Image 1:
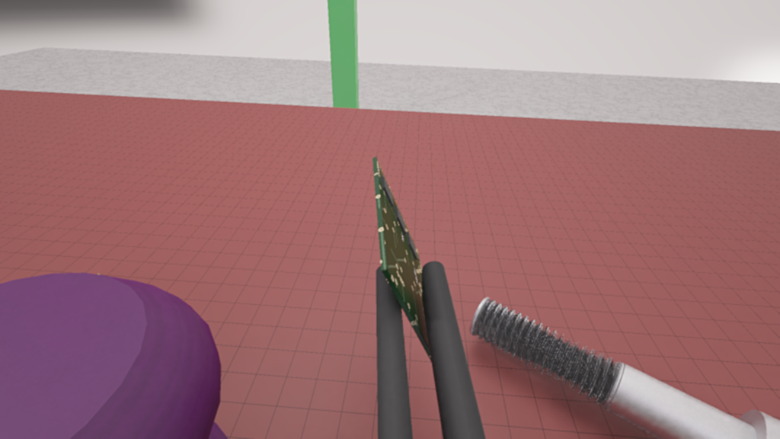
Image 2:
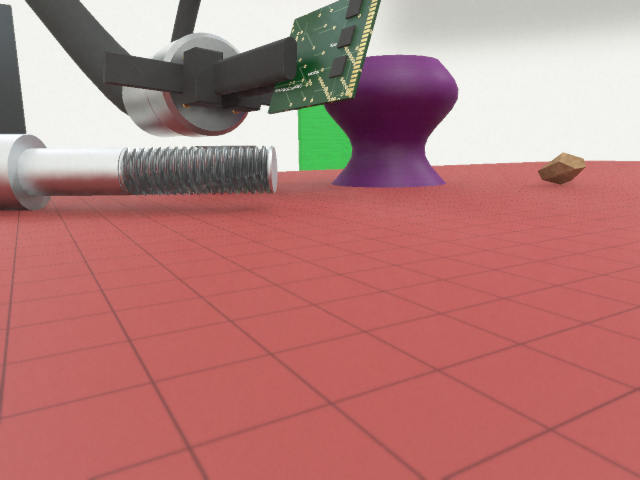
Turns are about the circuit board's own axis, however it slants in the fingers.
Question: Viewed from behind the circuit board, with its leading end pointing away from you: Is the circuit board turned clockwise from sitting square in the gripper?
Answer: no
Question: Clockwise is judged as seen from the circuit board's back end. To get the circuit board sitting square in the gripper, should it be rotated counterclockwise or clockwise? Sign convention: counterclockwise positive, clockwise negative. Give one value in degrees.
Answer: -18
